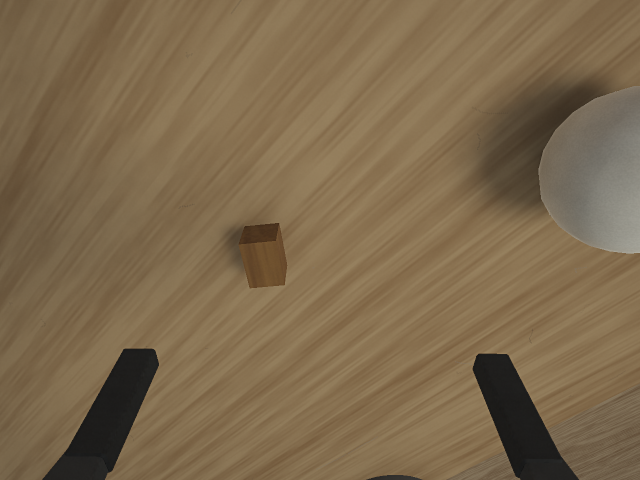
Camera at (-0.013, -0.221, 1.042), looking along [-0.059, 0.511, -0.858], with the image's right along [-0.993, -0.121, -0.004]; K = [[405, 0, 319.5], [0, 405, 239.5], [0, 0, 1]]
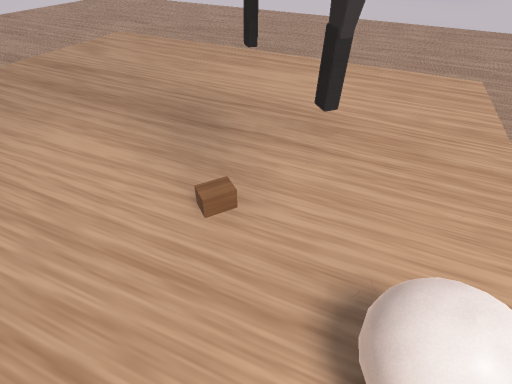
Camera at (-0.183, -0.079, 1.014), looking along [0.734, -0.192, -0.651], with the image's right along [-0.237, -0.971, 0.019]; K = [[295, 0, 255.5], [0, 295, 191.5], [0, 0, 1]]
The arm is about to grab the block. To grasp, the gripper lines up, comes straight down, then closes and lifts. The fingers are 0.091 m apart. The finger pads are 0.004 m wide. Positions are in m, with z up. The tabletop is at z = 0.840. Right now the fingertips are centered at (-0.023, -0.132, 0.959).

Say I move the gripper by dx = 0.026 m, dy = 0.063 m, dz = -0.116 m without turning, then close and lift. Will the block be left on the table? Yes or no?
Yes

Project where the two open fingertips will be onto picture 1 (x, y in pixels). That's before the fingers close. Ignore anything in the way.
(190, 280) and (339, 282)

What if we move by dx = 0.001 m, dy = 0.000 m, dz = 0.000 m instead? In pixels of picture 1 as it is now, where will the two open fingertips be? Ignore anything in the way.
(155, 356) and (471, 361)

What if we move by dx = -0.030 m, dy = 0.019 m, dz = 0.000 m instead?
(260, 407) and (547, 412)
